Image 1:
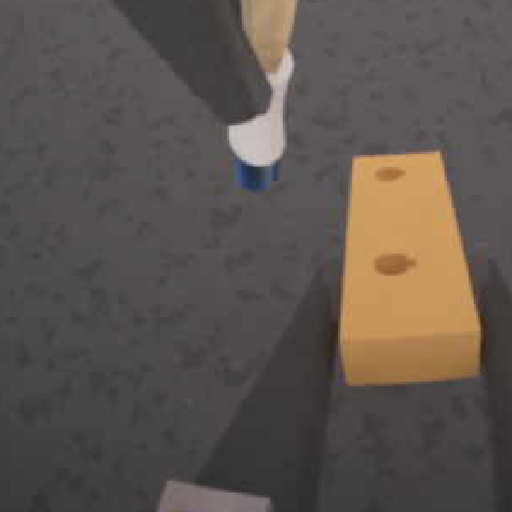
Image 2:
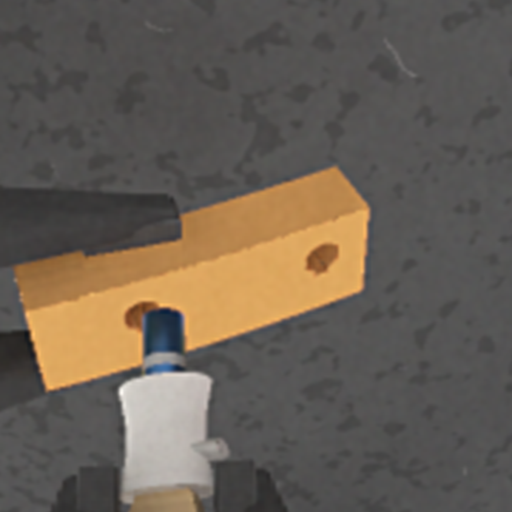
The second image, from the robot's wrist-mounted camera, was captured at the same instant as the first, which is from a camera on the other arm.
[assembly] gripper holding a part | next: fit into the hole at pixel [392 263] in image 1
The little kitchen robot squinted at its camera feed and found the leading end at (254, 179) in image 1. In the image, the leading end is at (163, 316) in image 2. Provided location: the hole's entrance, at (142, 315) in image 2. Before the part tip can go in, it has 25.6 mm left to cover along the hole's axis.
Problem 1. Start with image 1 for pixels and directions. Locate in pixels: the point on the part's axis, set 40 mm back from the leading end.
(263, 23)

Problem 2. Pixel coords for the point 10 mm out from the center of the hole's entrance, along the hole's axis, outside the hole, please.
(389, 230)

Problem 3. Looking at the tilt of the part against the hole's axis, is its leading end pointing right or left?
left

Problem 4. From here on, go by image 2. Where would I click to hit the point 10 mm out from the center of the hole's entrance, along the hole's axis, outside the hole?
(157, 348)

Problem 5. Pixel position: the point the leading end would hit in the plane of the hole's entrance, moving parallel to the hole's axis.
(122, 225)

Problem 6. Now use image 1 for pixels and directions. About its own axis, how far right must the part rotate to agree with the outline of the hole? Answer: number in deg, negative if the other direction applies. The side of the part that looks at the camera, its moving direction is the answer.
-19

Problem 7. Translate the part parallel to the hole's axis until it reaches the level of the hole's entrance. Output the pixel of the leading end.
(272, 269)

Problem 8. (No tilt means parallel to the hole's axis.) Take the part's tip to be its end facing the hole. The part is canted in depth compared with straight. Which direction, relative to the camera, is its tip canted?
Away from the camera

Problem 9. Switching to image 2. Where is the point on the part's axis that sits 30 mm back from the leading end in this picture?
(166, 479)
